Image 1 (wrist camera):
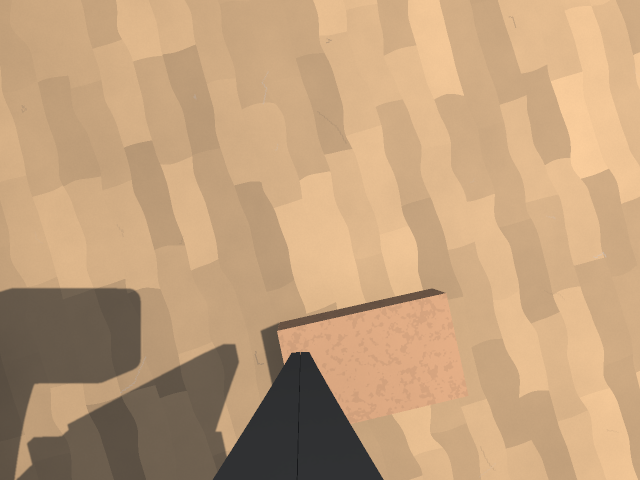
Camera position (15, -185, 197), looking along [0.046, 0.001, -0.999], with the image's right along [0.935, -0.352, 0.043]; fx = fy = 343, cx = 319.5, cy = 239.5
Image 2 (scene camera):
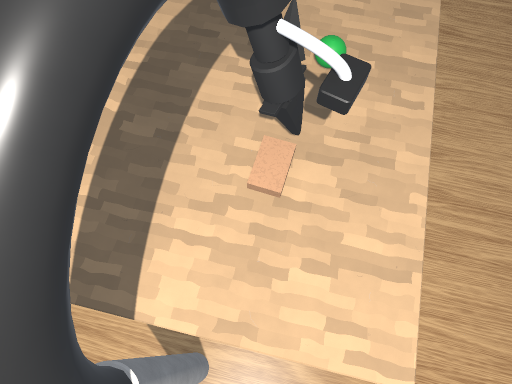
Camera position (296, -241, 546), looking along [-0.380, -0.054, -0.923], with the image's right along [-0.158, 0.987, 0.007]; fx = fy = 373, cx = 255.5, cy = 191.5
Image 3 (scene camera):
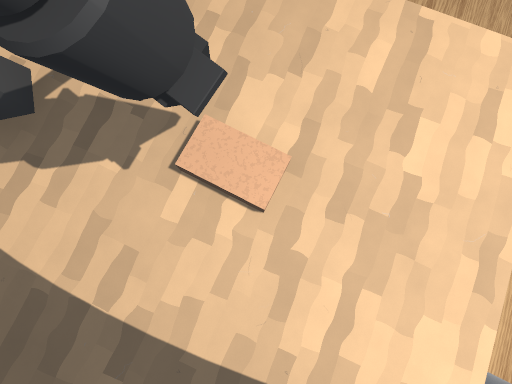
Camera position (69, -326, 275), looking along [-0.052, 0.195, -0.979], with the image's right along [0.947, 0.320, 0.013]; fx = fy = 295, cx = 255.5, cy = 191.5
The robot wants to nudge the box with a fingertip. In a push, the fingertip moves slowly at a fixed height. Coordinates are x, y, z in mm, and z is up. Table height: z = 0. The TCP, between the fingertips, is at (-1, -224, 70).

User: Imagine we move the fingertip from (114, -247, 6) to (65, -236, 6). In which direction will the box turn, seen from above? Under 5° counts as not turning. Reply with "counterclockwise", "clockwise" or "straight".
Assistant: counterclockwise
